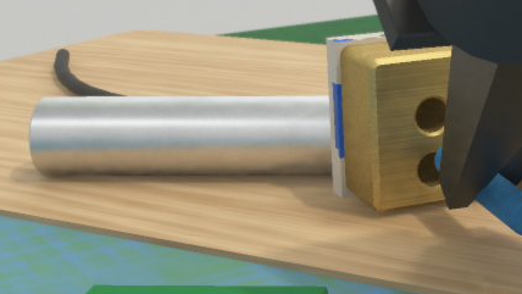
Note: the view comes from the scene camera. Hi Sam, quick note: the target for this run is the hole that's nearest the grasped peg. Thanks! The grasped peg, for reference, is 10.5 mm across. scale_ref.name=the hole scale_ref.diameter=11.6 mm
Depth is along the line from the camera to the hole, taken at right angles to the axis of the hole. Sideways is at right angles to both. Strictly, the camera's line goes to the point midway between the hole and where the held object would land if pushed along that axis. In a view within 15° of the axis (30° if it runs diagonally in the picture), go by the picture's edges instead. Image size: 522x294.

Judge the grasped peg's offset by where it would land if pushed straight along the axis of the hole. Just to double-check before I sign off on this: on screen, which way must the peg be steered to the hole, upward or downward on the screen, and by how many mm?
Downward, 5.6 mm

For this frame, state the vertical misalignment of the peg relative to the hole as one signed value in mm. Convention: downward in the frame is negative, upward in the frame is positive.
+5.6 mm

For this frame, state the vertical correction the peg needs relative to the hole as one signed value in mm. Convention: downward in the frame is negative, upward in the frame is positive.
-5.6 mm

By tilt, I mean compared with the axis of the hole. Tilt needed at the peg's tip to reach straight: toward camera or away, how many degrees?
Toward, 4°

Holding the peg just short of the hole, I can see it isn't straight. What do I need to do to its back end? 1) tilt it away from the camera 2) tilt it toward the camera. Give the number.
1

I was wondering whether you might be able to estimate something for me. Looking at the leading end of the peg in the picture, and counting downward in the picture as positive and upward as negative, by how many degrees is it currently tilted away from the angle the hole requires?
-3°

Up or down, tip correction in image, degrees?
Down 3°

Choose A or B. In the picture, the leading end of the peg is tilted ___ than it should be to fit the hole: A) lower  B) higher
B
